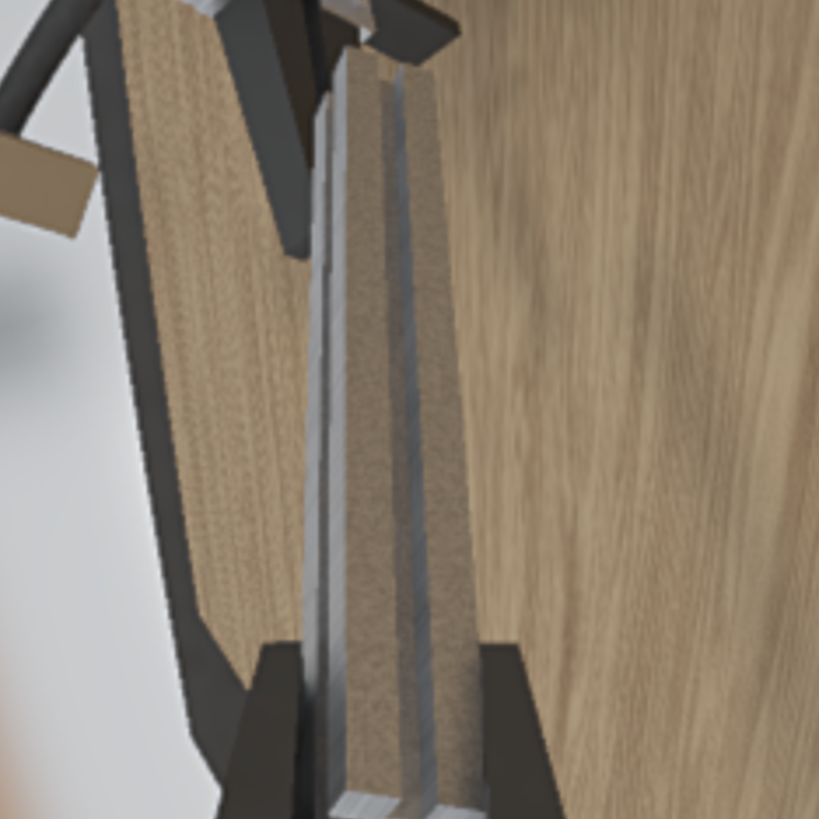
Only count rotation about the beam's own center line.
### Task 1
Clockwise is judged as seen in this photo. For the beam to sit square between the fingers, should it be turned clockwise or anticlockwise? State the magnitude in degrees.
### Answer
21° anticlockwise

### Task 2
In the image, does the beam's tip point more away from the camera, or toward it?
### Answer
away
